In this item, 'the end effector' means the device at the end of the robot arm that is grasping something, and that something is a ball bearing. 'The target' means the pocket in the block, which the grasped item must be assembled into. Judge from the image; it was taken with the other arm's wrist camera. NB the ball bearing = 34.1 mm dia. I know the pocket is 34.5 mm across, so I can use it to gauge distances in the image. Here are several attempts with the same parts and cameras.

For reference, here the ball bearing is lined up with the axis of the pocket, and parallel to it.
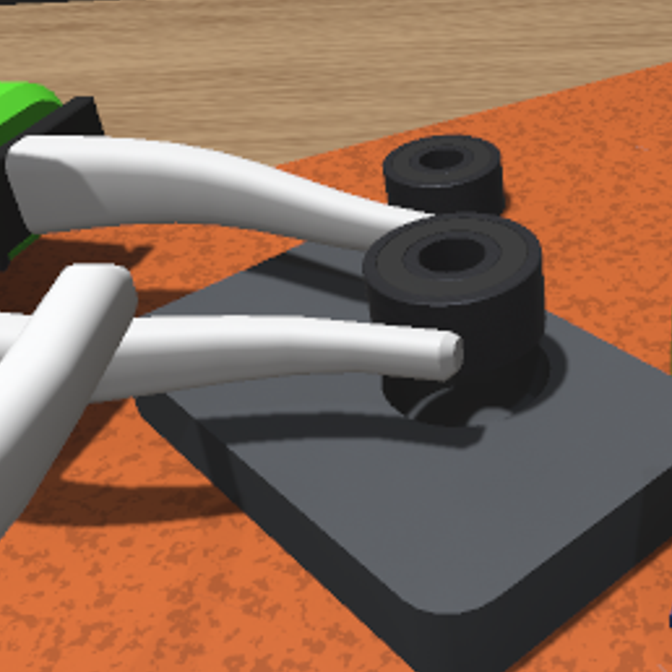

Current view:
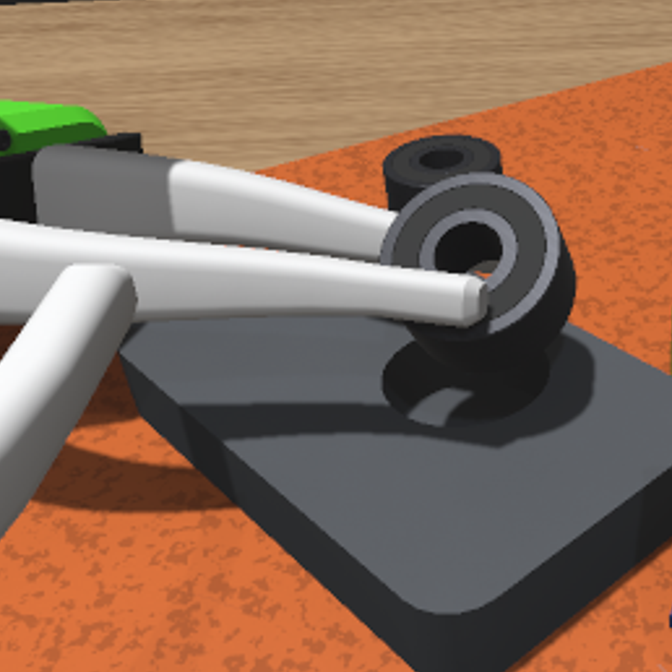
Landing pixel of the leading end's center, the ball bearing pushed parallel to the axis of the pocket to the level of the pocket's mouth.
(497, 370)
